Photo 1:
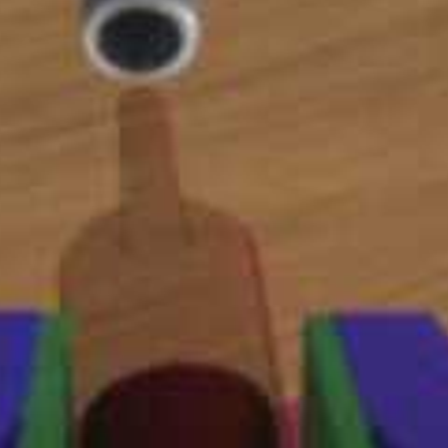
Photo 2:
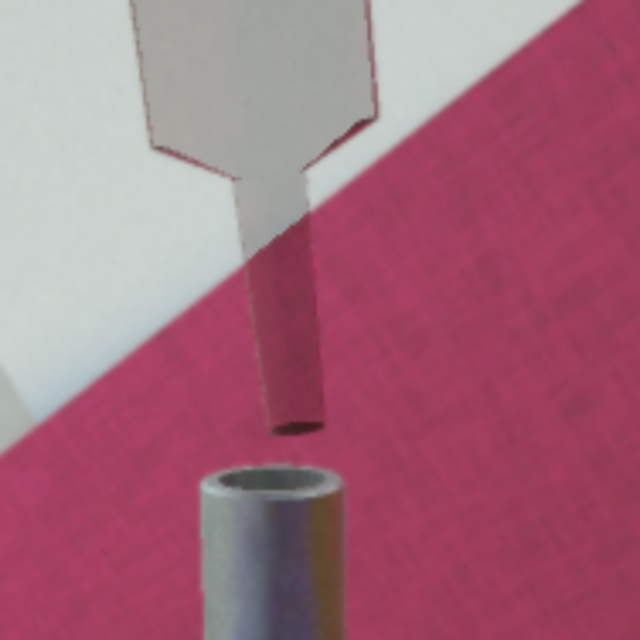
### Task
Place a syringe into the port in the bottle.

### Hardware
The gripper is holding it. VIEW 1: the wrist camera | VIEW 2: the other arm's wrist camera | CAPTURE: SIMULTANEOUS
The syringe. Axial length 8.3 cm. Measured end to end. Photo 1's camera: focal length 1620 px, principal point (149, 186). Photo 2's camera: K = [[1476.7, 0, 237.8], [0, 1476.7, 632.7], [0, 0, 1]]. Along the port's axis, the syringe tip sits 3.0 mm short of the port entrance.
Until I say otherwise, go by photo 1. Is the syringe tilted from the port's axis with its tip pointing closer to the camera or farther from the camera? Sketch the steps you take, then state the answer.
If it were straight, the syringe would be seen about 44° from end-on
It's seen about 40° from end-on
Its rear end leans 44 - 40 = 4° closer to the camera, so its tip points farther from the camera
Answer: farther

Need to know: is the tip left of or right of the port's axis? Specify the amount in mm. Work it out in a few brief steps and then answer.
Tip at (141, 103), port at (139, 41)
Gap along the axis ≈ 3.0 mm
Pushed straight in, it lands at (141, 82)
Its miss has a component of 1.6 px right
Scale that way ≈ 10.3 px/mm
Offset = 1.6 / 10.3 = 0.2 mm
Answer: 0.2 mm right

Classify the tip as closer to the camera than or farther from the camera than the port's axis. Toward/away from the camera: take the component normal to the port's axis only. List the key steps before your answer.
Photo 1: tip at (141, 103), port at (139, 41)
Photo 2: tip at (297, 428), port at (272, 478)
Let g be the gap along the axis, d the offset away from photo 1's camera, and s the offset to the right in photo 1
s ≈ 0.2 mm
In photo 1 it looks 6.1 mm out along the axis: 0.67 g + 0.74 d = 6.1
In photo 2 it looks 4.0 mm out along the axis: 0.98 g + 0.19 d + 0.09 s = 4.0
Solving: g = 3.0 mm, d = 5.5 mm
Answer: farther

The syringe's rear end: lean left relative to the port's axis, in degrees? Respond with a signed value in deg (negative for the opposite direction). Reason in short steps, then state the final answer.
Tip at (141, 103)
30 mm back along its center line: (166, 332)
If it were straight, that would be at (141, 352)
The difference has a component of 24.8 px right
At about 11.92 px/mm, that's 24.8 / 11.92 = 2.1 mm
Its rear end leans asin(2.1 / 30) = 4° that way, so its tip points left
Answer: -4

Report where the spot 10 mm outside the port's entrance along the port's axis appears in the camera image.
(139, 114)

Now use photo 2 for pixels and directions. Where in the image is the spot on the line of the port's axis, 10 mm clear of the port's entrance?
(270, 350)

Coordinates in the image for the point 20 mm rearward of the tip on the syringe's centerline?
(268, 172)

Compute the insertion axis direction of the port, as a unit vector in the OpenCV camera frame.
[0.02, 0.95, 0.31]

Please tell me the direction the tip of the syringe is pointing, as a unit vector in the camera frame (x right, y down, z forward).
[0.12, 0.93, 0.35]

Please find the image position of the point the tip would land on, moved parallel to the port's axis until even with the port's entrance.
(297, 465)

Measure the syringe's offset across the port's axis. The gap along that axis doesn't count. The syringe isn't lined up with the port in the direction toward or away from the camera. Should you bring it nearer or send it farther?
Nearer

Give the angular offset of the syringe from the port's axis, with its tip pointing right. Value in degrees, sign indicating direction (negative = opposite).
6

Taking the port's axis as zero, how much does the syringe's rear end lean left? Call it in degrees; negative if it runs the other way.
6
